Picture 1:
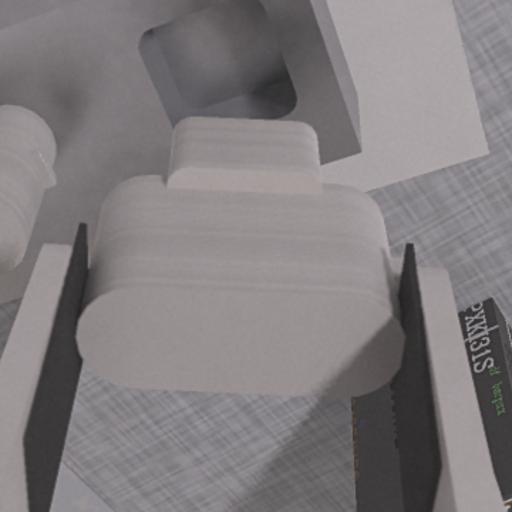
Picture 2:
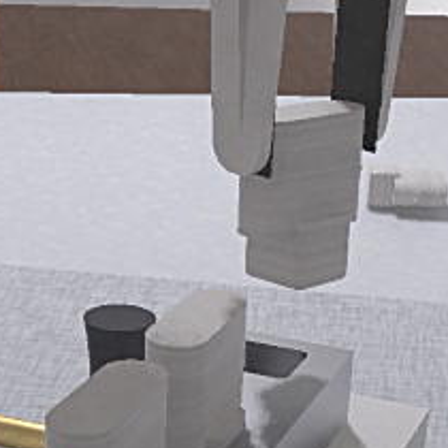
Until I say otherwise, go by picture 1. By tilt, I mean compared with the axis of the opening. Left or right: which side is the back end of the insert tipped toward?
Right
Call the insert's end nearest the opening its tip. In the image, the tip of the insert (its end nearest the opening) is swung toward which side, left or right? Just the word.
left
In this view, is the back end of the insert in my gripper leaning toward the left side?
No
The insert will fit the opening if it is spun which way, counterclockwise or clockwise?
counterclockwise
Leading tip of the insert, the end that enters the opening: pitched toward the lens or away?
Away
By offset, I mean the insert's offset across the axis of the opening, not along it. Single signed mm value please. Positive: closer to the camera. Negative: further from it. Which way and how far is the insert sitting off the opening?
-4.5
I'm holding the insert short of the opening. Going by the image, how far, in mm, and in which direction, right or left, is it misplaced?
4.3 mm, right
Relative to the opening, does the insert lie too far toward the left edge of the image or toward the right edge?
It lies too far toward the right edge.
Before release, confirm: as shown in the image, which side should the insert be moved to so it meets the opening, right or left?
Left
